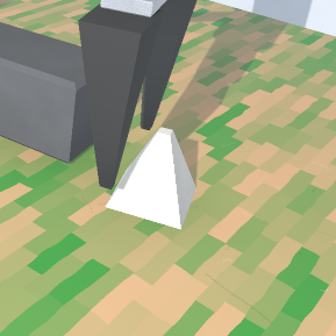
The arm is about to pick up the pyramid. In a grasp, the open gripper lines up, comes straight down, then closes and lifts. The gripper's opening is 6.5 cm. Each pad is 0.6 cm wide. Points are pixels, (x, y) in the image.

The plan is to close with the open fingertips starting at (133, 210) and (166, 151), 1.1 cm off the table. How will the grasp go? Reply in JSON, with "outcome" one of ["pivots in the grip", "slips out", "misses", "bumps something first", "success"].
{"outcome": "success"}
